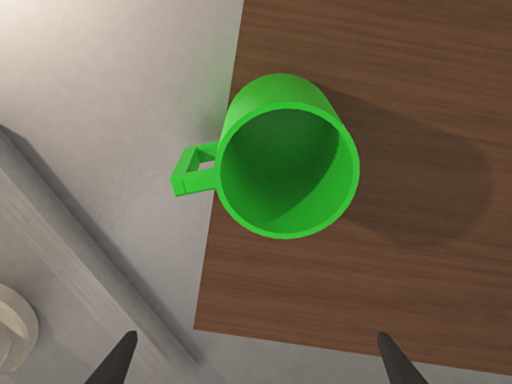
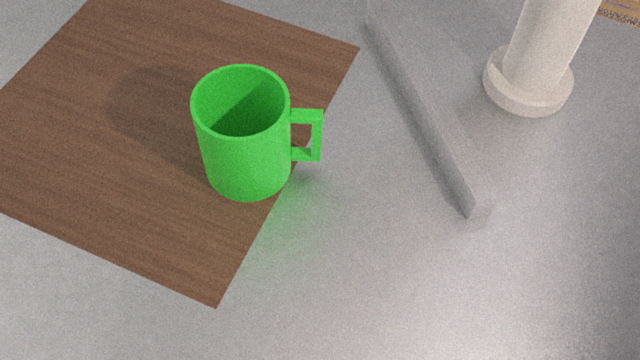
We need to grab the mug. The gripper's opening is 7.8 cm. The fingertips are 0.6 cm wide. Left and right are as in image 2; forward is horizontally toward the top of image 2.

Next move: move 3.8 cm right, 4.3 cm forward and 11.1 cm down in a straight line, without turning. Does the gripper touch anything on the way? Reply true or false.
false
